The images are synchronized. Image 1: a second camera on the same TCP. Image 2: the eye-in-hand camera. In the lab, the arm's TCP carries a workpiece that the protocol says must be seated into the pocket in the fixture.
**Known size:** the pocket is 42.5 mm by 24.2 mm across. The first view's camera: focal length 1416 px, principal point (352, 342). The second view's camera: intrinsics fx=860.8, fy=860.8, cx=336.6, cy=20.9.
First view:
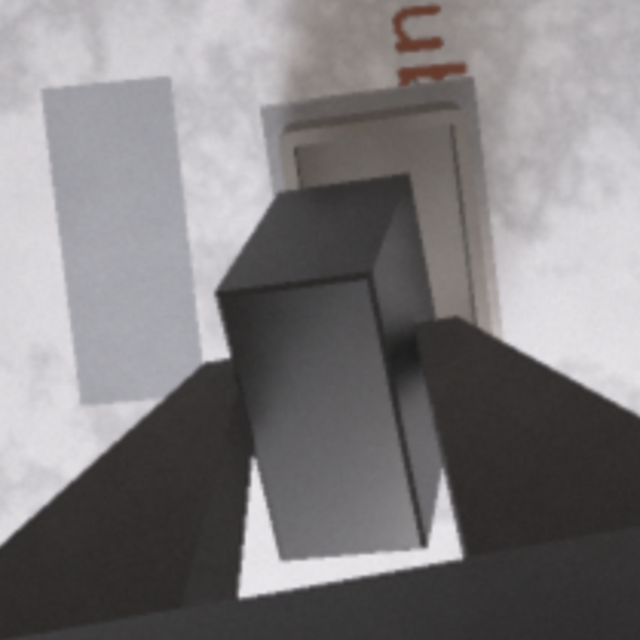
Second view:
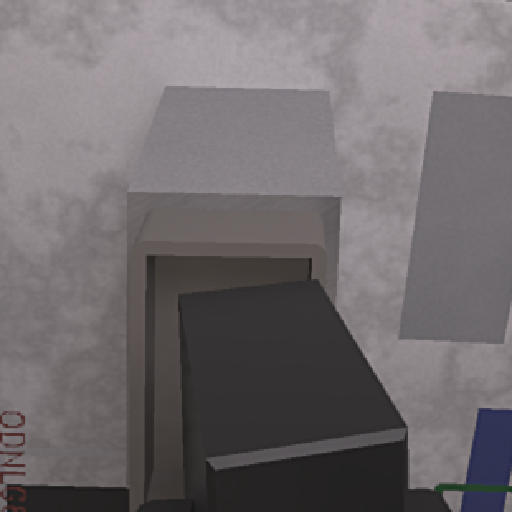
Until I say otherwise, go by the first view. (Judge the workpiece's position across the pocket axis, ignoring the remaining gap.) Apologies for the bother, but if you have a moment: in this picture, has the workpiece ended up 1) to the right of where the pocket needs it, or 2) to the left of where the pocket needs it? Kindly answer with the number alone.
2
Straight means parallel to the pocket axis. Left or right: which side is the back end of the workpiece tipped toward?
Left
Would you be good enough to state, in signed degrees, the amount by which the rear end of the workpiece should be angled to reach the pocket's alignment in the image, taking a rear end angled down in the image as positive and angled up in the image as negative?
-8°
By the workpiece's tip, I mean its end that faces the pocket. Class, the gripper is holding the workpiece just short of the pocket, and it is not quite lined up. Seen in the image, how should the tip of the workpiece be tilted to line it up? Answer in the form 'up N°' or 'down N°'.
down 8°
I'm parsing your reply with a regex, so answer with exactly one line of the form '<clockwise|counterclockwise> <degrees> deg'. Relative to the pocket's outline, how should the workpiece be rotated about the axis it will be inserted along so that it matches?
clockwise 3 deg
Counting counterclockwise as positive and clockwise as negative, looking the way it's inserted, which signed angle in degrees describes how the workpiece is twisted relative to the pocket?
3°
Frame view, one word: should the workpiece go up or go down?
up
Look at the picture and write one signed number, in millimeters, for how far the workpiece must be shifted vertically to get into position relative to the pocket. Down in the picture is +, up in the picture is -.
-2.4 mm
